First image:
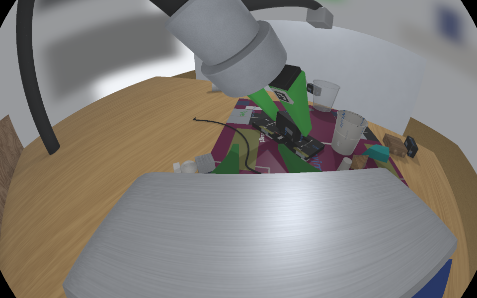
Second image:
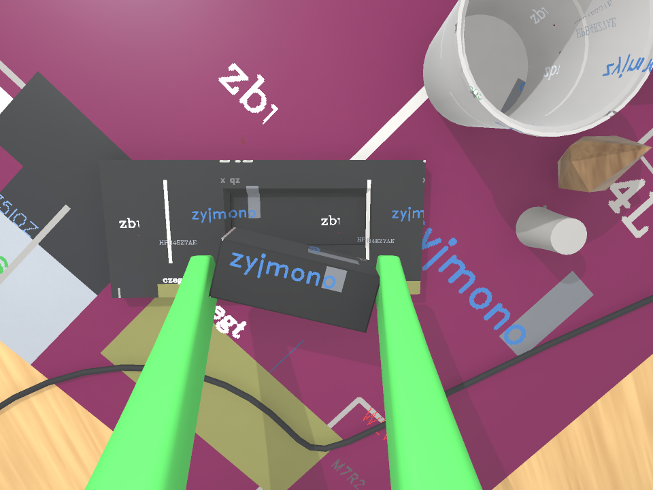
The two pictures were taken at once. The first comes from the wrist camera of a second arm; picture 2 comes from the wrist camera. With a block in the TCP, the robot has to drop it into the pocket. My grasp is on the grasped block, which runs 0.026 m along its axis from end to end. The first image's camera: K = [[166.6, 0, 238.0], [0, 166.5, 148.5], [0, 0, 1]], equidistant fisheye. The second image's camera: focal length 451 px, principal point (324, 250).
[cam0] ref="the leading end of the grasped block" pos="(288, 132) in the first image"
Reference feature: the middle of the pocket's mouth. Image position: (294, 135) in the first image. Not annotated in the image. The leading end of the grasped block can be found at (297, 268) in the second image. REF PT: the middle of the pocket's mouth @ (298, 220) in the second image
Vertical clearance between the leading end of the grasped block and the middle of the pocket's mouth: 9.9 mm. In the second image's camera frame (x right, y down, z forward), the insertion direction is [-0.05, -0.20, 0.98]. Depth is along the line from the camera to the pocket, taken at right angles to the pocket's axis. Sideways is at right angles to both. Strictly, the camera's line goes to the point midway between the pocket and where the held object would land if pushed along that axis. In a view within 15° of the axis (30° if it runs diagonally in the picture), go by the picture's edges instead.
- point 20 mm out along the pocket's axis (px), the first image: (296, 124)
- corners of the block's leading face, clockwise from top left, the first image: (275, 126), (284, 124), (302, 140), (293, 142)
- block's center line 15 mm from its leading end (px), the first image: (290, 123)
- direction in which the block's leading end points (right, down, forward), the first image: [0.00, 0.80, 0.60]
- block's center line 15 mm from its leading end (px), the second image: (296, 278)
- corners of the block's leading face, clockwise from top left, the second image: (235, 228), (368, 261), (356, 306), (225, 275)
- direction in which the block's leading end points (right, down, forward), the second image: [-0.04, -0.18, 0.98]
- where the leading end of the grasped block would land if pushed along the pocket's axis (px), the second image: (297, 262)
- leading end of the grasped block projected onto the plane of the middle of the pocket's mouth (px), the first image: (287, 138)

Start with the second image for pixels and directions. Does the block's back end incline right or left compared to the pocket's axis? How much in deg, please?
0°

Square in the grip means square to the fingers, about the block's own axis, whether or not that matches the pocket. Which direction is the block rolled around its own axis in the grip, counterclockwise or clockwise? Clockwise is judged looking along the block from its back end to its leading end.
clockwise

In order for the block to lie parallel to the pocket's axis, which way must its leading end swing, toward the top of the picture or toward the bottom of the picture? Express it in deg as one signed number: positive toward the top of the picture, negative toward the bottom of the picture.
1

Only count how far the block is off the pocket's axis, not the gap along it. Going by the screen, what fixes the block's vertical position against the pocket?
Bring it higher

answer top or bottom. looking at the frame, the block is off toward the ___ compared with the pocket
bottom

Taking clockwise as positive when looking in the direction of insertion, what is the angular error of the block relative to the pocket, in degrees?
14°

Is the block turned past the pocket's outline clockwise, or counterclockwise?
clockwise

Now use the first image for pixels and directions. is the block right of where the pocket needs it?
no

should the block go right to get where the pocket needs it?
yes
